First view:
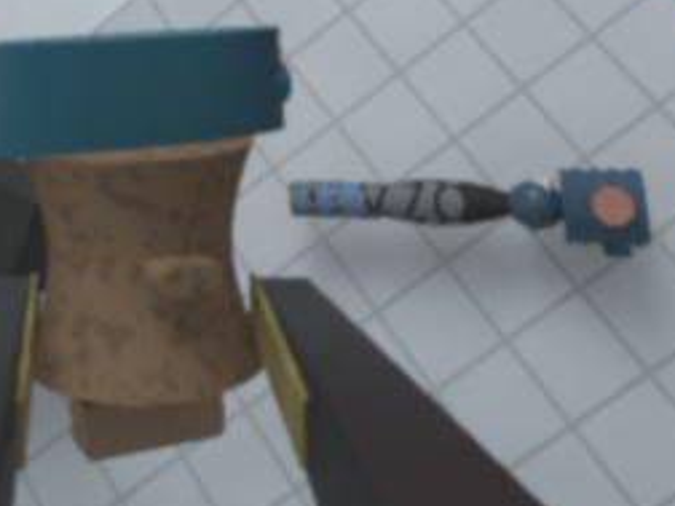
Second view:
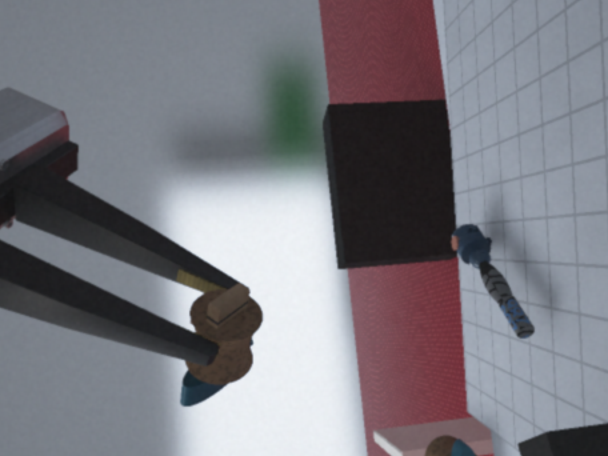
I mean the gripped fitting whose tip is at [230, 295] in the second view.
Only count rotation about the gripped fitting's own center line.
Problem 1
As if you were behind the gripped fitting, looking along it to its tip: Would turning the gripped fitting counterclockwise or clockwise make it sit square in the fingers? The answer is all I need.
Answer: Clockwise
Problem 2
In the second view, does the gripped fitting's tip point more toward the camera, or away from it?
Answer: Toward
